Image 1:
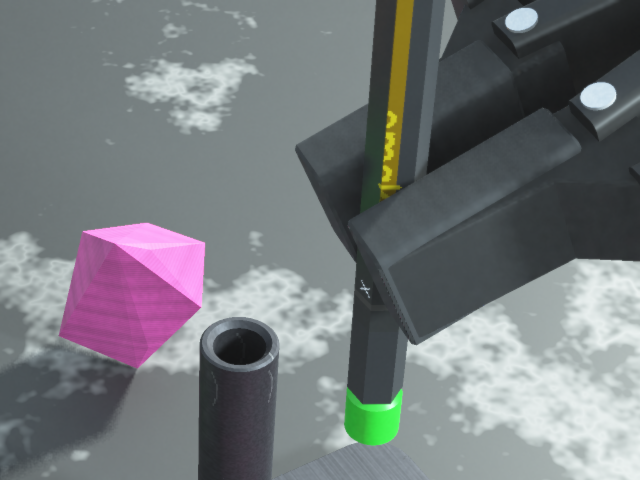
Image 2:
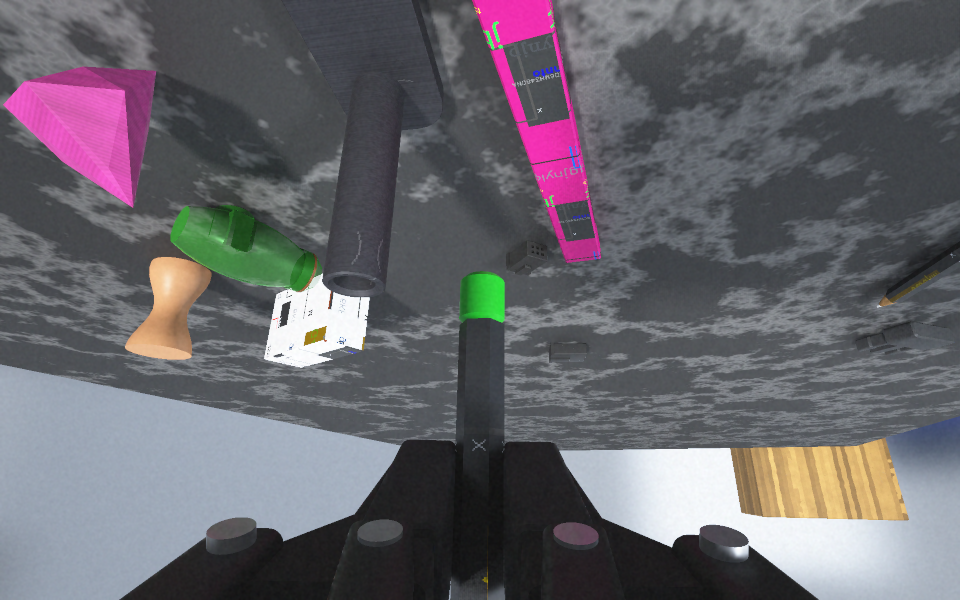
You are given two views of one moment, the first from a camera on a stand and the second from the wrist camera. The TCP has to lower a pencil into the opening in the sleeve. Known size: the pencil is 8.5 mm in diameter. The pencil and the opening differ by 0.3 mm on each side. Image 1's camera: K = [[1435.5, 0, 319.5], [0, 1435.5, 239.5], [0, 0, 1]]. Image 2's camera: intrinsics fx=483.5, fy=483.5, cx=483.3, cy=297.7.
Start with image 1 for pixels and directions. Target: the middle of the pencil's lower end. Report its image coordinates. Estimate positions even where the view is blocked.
(370, 429)
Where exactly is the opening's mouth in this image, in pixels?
(239, 342)
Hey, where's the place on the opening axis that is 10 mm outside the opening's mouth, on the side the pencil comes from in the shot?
(241, 297)
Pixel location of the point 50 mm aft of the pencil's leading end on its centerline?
(394, 174)
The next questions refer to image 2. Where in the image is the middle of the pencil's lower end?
(482, 278)
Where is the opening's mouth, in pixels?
(354, 286)
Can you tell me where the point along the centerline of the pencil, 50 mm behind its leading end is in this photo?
(477, 570)
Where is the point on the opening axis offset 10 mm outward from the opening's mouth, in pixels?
(348, 330)
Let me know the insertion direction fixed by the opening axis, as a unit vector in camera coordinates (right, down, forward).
[0.01, -0.92, 0.38]
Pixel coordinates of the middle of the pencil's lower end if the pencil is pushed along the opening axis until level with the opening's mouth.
(482, 266)
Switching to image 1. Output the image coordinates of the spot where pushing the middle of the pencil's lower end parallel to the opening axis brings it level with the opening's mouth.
(369, 440)
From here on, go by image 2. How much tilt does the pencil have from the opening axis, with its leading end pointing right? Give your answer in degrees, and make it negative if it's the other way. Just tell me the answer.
0
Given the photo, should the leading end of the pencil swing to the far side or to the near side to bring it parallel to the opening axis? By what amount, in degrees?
far side, 1°
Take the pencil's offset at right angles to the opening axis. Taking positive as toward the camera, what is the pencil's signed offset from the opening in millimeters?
+15 mm
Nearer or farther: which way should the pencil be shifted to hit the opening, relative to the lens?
Farther
